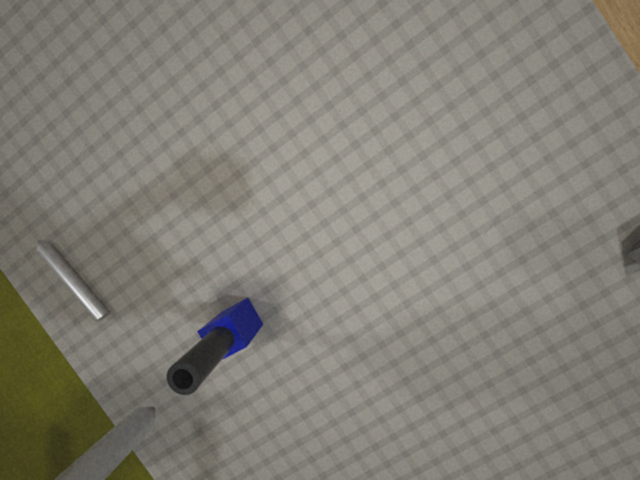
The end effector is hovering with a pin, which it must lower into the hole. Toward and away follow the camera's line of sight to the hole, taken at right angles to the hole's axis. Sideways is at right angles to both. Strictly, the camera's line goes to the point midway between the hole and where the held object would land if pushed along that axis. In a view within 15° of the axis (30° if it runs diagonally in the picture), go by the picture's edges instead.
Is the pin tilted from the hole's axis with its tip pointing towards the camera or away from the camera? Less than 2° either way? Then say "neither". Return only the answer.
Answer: Away
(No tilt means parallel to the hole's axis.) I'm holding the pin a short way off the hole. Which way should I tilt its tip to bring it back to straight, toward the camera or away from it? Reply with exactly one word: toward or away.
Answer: toward
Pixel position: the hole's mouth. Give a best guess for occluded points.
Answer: [182, 379]
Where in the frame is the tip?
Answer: [151, 411]
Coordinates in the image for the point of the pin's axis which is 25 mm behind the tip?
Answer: [93, 466]
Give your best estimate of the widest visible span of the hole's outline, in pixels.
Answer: 22 px
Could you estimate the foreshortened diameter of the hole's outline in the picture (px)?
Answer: 19 px
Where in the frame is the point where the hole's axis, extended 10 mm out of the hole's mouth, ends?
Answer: [167, 394]
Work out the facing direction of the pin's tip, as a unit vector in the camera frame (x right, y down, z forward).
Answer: [0.02, 0.01, 1.00]
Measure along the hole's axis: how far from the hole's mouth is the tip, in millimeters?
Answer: 19.4 mm
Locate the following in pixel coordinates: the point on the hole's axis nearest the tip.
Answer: [151, 411]
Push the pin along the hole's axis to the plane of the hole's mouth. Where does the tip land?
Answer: [182, 379]
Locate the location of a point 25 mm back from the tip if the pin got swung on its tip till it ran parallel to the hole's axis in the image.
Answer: [87, 476]
